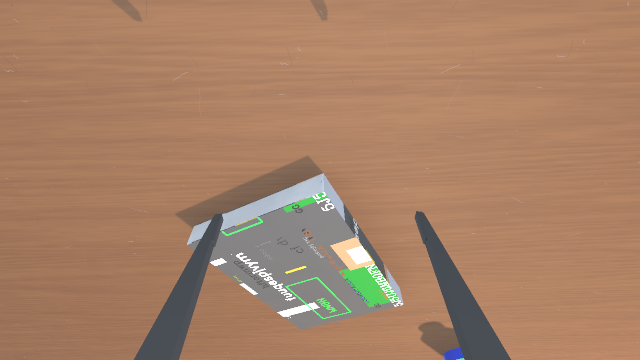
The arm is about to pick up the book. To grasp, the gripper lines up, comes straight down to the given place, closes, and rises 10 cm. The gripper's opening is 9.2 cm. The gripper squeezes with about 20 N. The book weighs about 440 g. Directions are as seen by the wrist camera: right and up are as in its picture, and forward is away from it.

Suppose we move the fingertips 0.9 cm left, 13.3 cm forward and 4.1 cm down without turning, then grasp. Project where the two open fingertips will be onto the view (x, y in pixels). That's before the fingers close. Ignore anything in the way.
(259, 243) and (358, 241)

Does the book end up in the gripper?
No.

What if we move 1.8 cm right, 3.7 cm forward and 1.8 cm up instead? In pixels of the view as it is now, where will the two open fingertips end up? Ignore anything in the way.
(272, 178) and (424, 176)

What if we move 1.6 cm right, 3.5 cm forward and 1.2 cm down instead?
(268, 229) and (422, 227)
